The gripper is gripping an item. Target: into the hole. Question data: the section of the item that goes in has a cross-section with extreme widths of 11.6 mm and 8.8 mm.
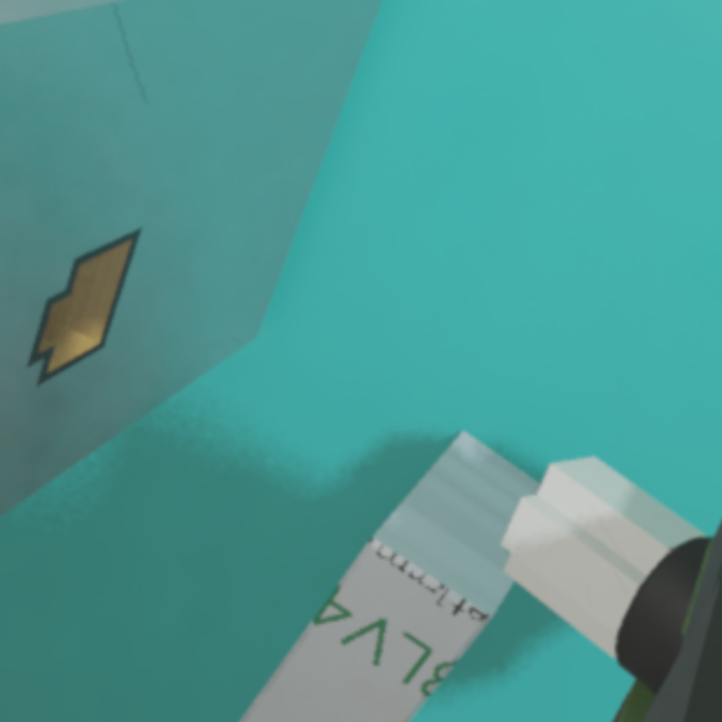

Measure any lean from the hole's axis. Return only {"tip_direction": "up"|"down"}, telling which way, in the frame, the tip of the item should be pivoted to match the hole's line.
{"tip_direction": "down"}
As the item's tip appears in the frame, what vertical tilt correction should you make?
Tip tilted down
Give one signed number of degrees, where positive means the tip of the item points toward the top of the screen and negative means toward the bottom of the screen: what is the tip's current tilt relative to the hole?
9
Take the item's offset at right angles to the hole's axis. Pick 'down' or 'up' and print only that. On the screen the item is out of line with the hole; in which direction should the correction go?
down
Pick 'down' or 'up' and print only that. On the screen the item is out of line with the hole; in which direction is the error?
up
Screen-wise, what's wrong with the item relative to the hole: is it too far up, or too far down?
It's too far up on the screen.
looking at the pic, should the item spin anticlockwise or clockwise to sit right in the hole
anticlockwise
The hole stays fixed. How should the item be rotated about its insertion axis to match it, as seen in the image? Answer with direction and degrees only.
counterclockwise 11 degrees
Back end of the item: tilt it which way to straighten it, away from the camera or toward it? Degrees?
Away from the camera, 26°
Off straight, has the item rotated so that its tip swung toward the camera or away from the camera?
Away from the camera
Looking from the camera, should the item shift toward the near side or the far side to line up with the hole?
Near side
